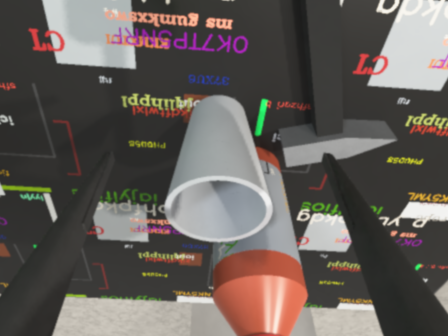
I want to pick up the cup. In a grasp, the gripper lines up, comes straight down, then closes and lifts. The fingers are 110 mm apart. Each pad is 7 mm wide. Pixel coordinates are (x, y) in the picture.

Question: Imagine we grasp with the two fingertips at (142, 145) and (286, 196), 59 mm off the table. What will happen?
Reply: It's held firmly, and lifts cleanly.
